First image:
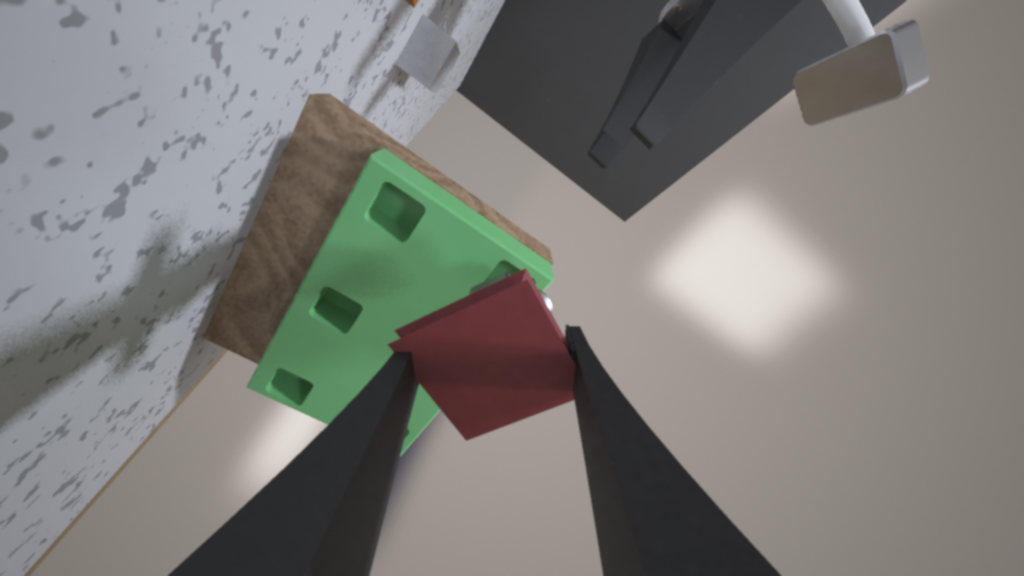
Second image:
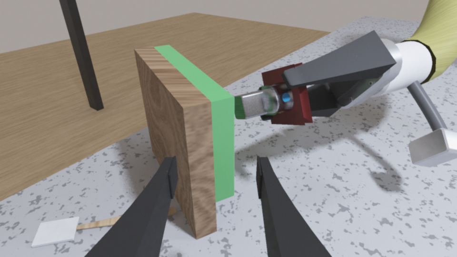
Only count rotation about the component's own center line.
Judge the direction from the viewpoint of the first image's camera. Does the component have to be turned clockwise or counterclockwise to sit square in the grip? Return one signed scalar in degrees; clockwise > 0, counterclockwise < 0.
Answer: 28
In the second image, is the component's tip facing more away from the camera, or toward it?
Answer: toward
